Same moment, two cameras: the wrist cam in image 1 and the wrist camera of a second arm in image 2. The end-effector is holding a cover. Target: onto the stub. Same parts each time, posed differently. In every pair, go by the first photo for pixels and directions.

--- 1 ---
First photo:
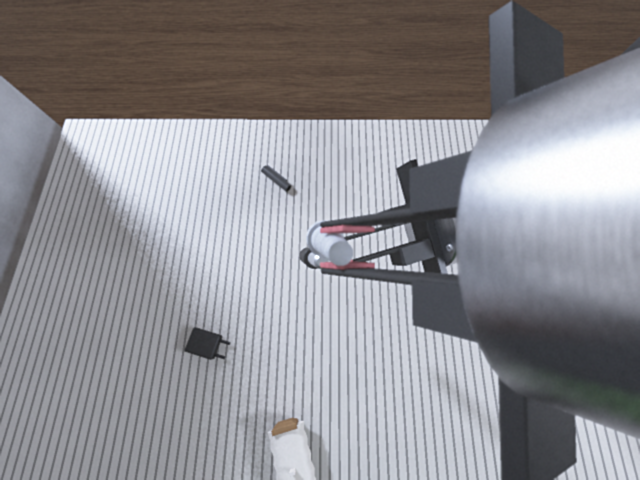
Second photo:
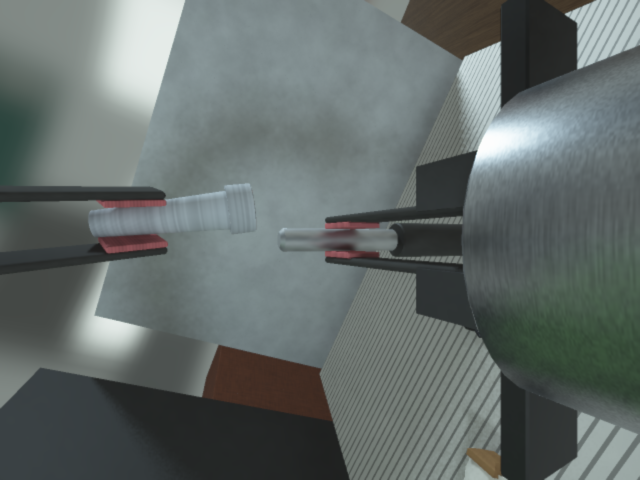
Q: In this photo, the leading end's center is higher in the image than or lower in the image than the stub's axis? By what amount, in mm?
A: higher, 13.8 mm
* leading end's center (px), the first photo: (323, 237)
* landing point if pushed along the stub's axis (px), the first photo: (321, 238)
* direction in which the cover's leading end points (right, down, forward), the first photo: [-0.11, -0.11, 0.99]

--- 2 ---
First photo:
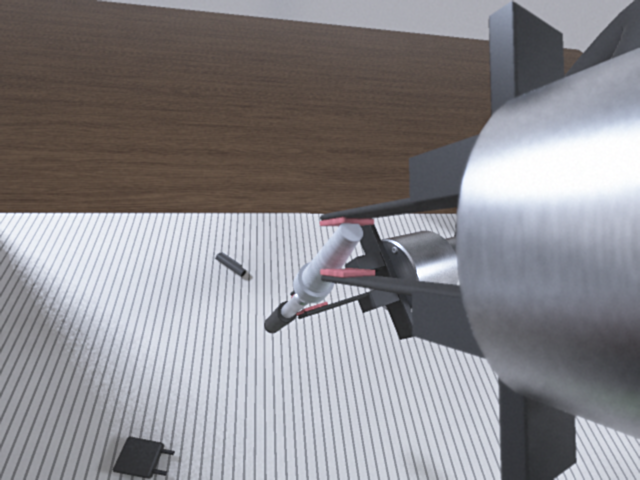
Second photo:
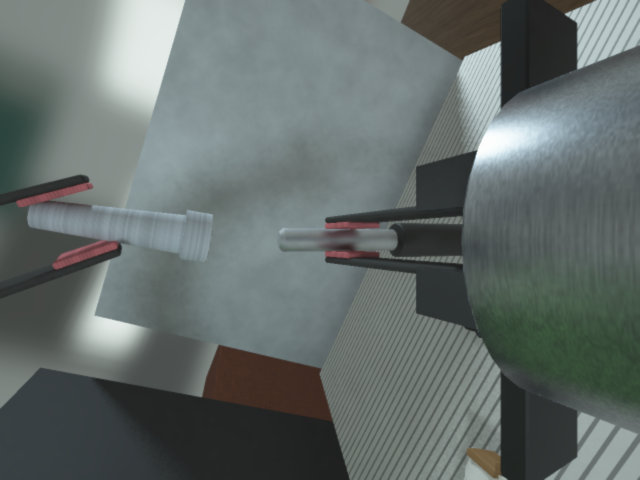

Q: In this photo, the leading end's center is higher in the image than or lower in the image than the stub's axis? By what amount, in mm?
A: lower, 0.2 mm
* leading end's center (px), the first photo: (311, 286)
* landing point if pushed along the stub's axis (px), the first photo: (299, 297)
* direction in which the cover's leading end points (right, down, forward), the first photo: [-0.31, 0.51, 0.80]

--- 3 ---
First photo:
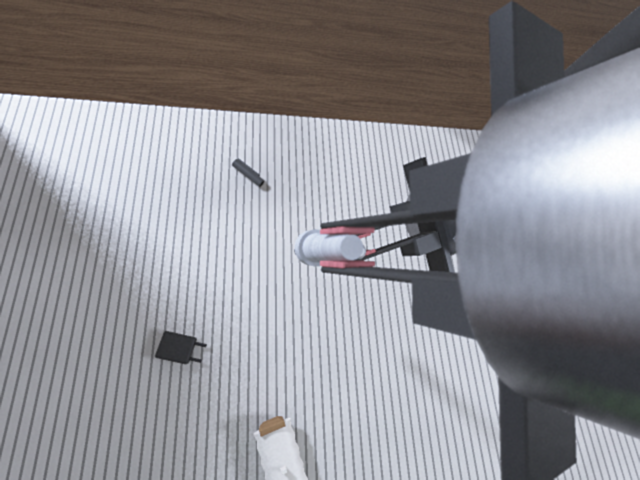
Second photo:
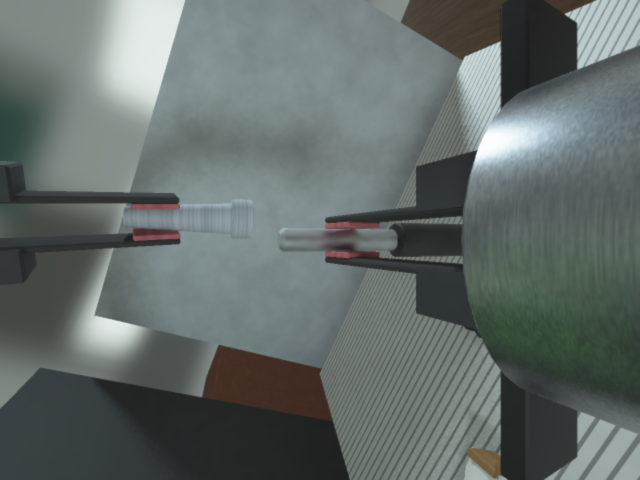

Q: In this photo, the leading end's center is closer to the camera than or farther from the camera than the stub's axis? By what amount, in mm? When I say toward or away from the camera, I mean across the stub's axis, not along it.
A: closer, 33.3 mm
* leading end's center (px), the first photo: (311, 247)
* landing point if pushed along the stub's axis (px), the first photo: (307, 248)
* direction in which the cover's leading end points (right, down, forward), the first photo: [-0.30, 0.03, 0.95]
